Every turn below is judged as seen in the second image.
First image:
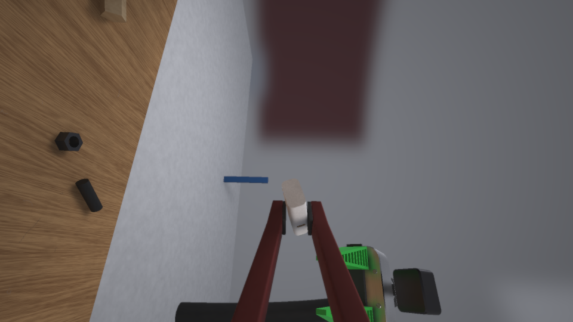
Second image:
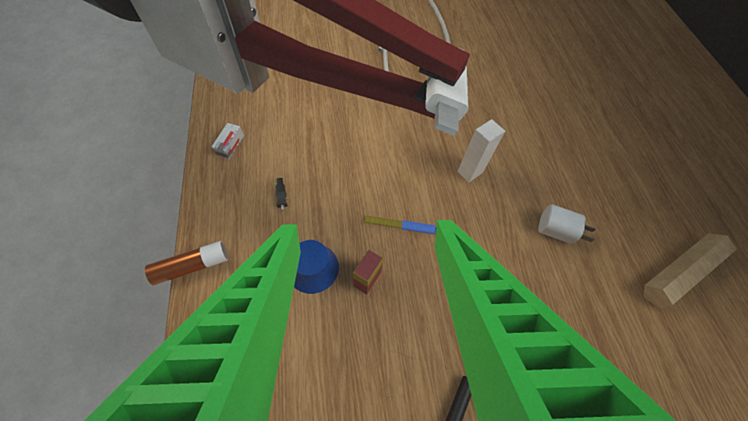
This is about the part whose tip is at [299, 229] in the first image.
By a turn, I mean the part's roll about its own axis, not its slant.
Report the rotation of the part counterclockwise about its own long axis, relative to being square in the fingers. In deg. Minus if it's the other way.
-17
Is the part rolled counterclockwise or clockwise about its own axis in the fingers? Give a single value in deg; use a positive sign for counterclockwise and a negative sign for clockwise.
-17
